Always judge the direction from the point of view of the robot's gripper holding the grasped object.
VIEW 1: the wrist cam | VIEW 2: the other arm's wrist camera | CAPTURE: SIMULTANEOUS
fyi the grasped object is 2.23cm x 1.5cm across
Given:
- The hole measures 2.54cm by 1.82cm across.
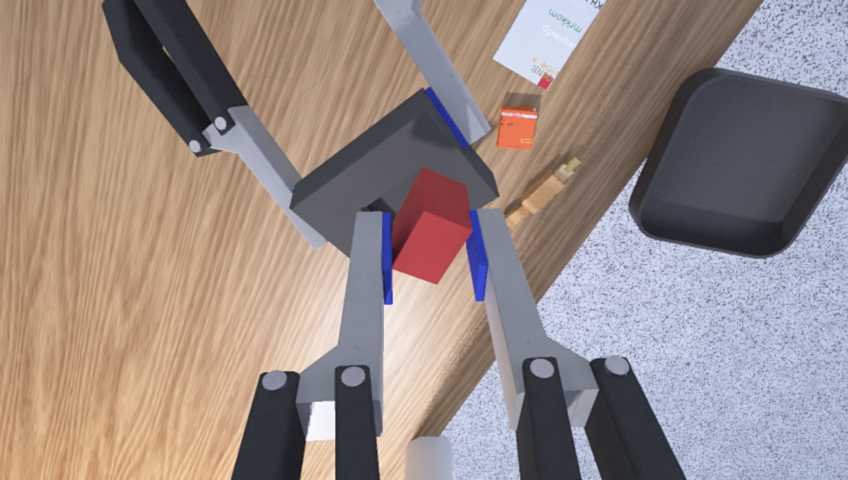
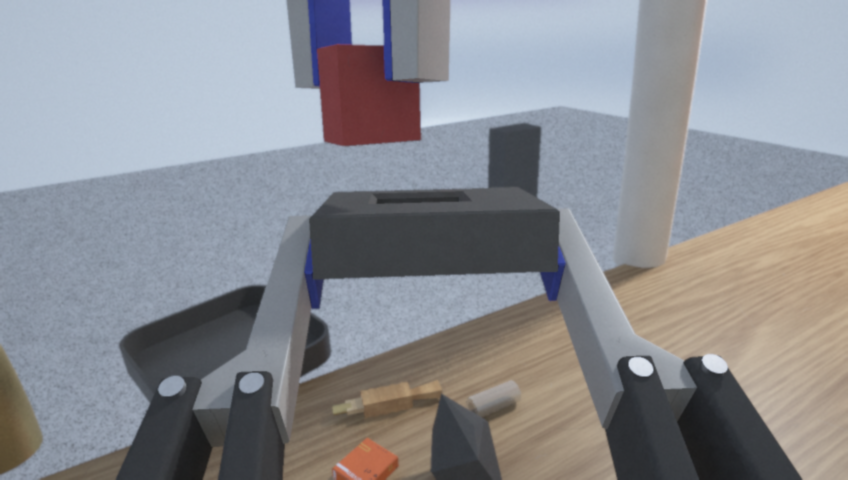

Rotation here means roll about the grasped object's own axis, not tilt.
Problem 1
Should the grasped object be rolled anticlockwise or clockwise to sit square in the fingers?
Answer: anticlockwise
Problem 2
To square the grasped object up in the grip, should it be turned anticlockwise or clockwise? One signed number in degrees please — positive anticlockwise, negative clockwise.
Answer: +26
